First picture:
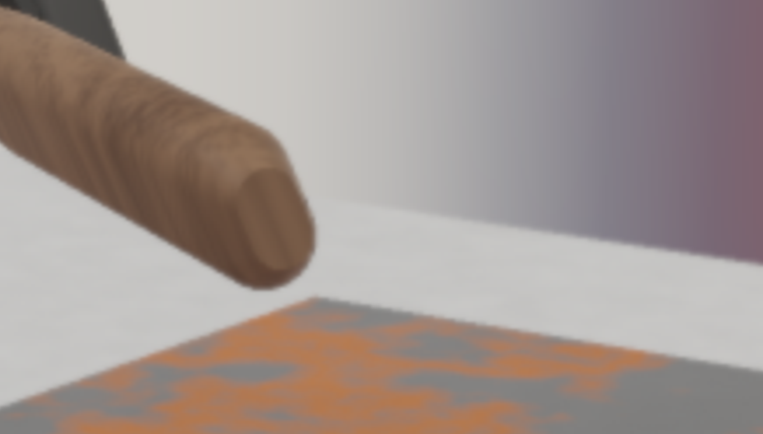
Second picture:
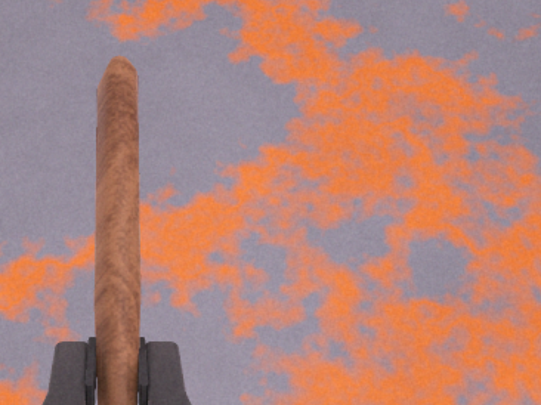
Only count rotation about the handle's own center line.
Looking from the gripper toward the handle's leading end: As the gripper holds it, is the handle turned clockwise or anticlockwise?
clockwise
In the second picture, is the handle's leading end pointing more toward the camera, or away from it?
away
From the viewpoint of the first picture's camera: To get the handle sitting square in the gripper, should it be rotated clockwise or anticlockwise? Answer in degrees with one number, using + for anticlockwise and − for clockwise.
-20
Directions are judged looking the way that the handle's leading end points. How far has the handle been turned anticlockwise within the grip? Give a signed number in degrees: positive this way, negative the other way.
-20
